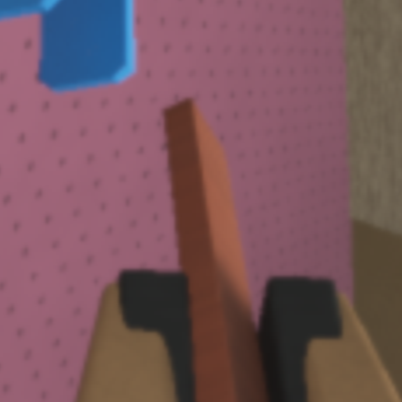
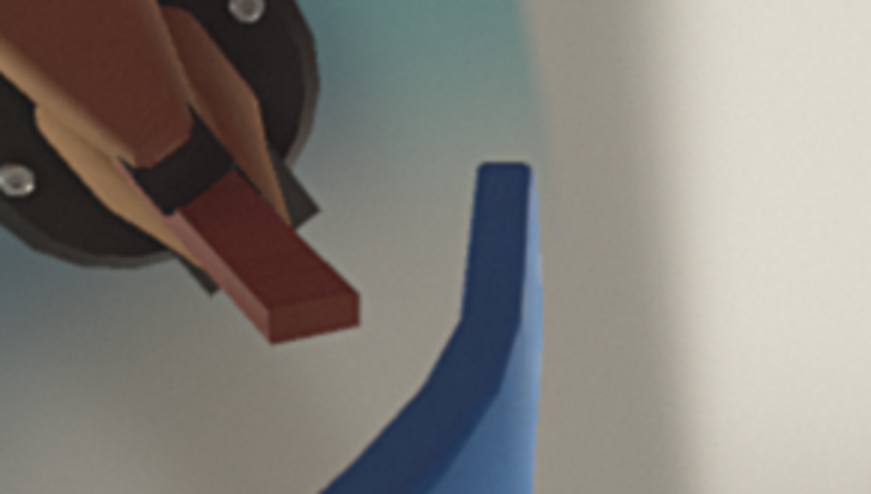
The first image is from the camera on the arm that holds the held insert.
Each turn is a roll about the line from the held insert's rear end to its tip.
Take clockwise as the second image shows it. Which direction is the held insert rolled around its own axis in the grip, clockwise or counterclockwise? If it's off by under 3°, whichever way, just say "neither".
Clockwise

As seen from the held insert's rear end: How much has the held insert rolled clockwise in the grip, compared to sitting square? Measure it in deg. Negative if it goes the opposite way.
-32

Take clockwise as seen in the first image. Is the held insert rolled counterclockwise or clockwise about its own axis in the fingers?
Counterclockwise

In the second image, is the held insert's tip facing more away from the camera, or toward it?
Toward
